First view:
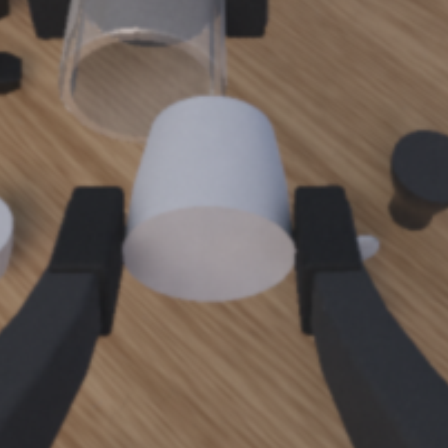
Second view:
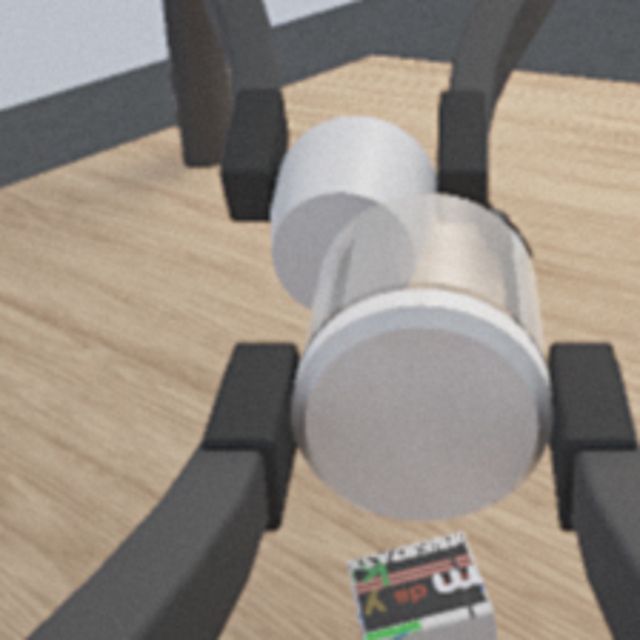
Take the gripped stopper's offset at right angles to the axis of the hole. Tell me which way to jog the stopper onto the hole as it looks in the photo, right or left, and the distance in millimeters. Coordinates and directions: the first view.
Left, 13.1 millimeters
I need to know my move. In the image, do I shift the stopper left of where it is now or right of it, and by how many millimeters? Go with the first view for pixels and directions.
Left of it, 13.1 mm
